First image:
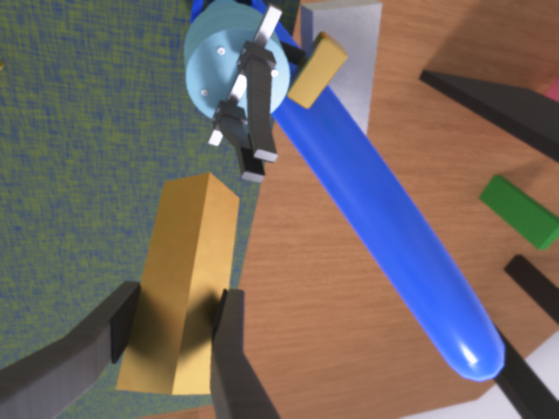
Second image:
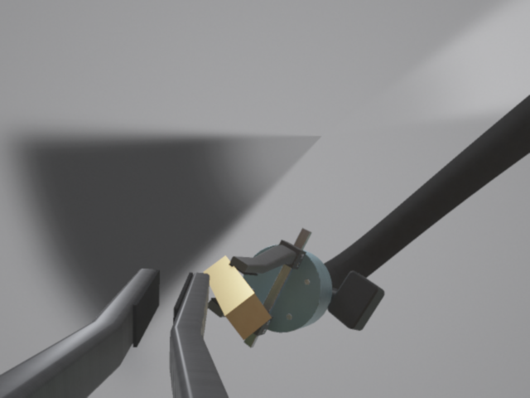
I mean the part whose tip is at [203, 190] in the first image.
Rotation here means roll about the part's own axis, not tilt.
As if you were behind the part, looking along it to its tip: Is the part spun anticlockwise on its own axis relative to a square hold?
Yes
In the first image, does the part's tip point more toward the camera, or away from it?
Away
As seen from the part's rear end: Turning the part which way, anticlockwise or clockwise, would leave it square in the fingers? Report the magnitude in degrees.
Clockwise, 28.7°
